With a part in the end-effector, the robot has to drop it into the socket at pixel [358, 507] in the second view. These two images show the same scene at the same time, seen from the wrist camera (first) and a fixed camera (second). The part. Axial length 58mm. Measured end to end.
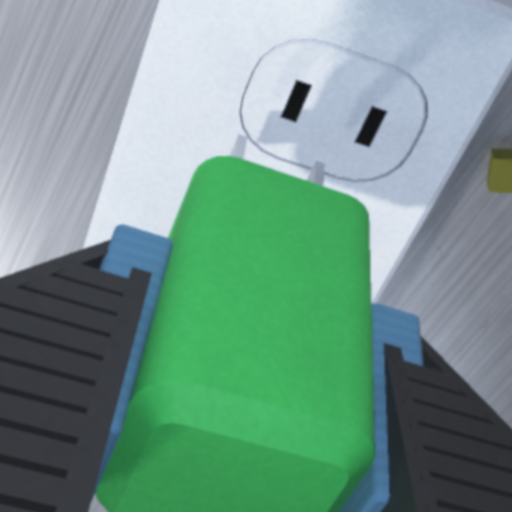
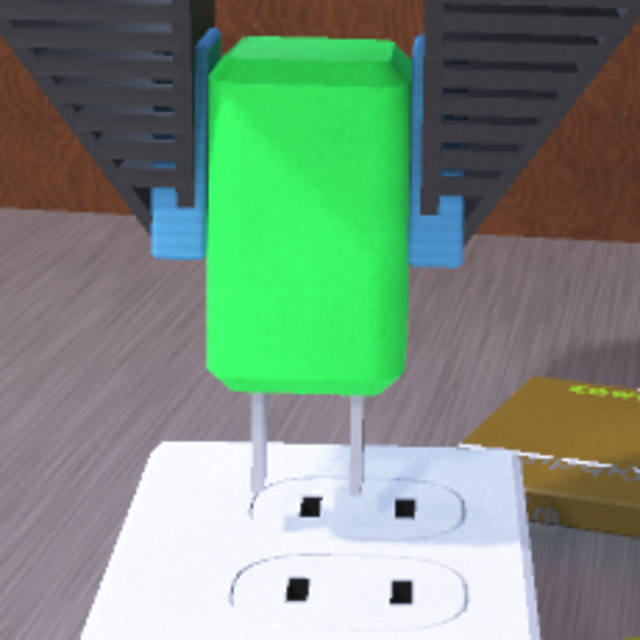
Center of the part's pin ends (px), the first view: (275, 162)
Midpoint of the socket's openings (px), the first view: (333, 114)
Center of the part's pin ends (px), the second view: (307, 487)
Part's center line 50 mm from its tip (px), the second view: (313, 109)
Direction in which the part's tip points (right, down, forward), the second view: [-0.03, 0.98, 0.19]
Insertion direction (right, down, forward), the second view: [-0.03, 0.98, 0.19]
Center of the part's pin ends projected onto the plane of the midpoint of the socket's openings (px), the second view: (306, 529)
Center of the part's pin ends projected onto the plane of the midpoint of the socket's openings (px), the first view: (278, 142)
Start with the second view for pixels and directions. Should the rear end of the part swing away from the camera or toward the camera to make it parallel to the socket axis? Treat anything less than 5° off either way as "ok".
ok
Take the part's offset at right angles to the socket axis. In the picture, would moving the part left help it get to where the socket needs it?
No
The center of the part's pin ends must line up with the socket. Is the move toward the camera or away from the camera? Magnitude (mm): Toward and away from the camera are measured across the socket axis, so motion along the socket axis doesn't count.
Away, 8 mm
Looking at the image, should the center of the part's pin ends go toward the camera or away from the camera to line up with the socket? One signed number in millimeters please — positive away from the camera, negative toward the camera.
8
